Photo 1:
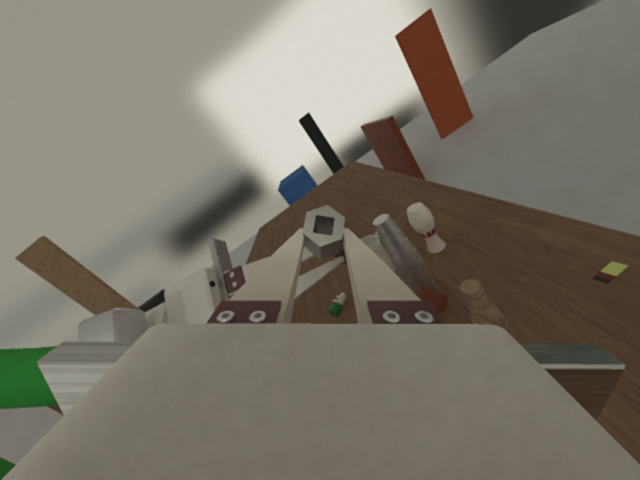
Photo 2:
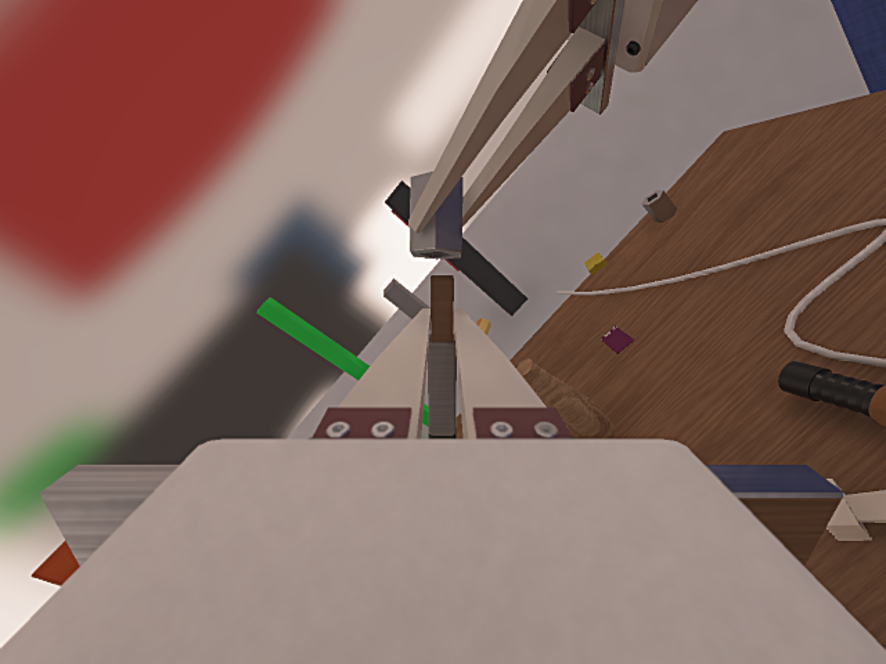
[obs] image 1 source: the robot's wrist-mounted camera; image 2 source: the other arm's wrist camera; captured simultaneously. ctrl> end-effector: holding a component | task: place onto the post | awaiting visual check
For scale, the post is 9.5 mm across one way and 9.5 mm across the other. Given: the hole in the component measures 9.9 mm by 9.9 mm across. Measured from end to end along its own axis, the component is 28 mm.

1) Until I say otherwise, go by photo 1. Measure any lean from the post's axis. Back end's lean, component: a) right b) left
a

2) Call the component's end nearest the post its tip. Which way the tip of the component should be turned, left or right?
It should be turned to the right.

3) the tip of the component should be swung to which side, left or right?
right

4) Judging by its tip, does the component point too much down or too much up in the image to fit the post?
down

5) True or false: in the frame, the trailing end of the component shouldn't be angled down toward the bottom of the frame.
False

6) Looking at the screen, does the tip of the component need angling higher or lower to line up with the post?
Higher

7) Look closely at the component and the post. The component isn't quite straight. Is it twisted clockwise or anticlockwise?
clockwise

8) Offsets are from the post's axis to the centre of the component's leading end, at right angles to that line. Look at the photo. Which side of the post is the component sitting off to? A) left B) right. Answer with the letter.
A

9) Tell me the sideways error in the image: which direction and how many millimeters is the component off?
Left, 4.3 mm

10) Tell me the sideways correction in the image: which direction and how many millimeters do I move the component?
Right, 4.3 mm
